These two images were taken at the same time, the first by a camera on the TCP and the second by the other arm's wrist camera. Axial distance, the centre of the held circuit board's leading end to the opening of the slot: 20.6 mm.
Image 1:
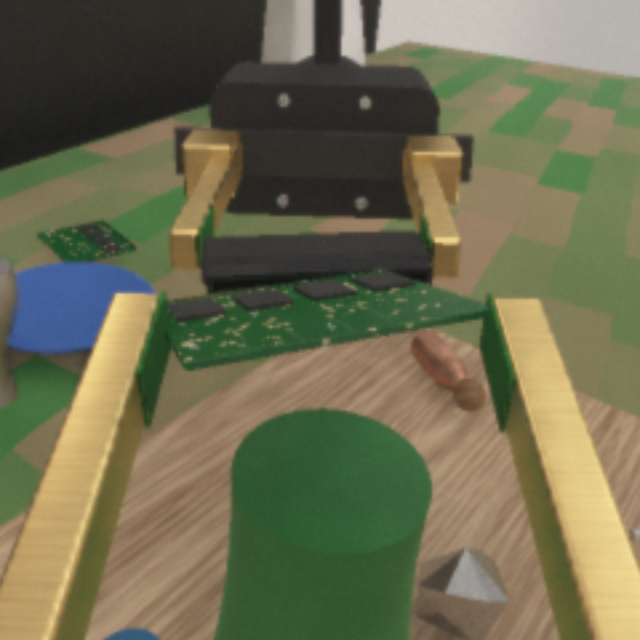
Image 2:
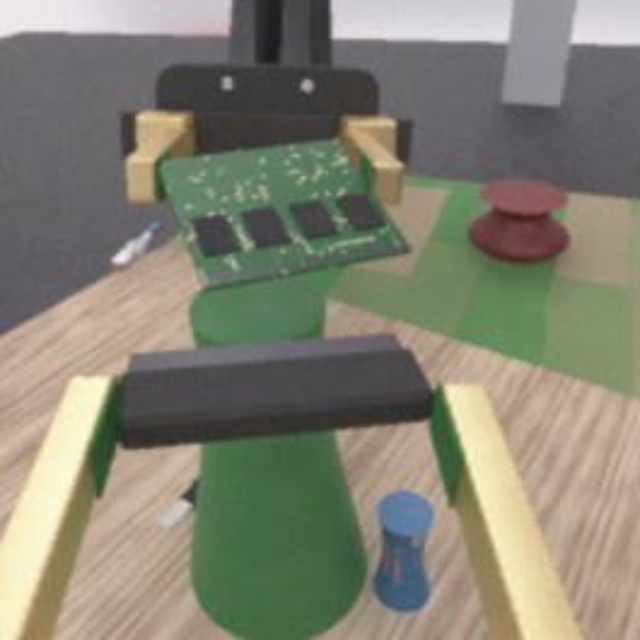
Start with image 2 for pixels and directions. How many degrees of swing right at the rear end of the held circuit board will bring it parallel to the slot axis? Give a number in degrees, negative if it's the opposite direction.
7
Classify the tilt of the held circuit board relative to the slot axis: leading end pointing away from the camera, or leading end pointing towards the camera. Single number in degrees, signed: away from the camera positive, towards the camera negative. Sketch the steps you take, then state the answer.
Leading end at (313, 270)
50 mm back along its center line: (251, 153)
If it were straight, that would be at (282, 192)
The difference has a component of 50.2 px towards the camera
At about 3.0 px/mm, that's 50.2 / 3.0 = 16.7 mm
Its rear end leans asin(16.7 / 50) = 20° that way, so its leading end points away from the camera
So: 20
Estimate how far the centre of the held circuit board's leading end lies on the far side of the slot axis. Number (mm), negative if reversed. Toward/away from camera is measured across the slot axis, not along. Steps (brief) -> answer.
Image 2: leading end at (313, 270), slot at (265, 352)
Image 1: leading end at (271, 288), slot at (322, 281)
Let g be the gap along the axis, d the offset away from image 2's camera, and s the offset to the right in image 2
s ≈ 17.2 mm
In image 2 it looks 17.6 mm out along the axis: 0.61 g - 0.79 d + 0.07 s = 17.6
In image 1 it looks -2.0 mm out along the axis: 0.47 g + 0.75 d - 0.47 s = -2.0
Solving: g = 20.6 mm, d = -4.8 mm
So: -4.8
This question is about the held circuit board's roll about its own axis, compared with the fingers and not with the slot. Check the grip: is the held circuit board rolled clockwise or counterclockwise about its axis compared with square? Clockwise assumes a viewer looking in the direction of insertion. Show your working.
Across its leading end, its midline runs from (208, 289) to (409, 252)
Square in the fingers, that would run from (208, 296) to (411, 245)
So it's rolled about 5° counterclockwise
So: Counterclockwise
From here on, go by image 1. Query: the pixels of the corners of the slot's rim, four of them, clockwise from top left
(212, 281), (427, 272), (426, 281), (212, 290)
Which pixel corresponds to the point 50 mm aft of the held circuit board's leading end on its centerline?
(350, 335)
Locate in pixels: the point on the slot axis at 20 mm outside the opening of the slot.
(333, 318)
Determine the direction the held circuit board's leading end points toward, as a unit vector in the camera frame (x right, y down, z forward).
[-0.34, -0.03, 0.94]
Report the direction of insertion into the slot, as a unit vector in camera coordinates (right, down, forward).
[-0.14, -0.33, 0.93]
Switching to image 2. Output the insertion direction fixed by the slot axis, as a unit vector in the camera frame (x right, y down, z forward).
[0.14, 0.50, -0.85]
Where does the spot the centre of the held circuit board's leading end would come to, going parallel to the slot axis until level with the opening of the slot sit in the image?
(332, 314)
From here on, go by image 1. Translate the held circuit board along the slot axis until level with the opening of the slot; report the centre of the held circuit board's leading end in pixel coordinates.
(265, 252)
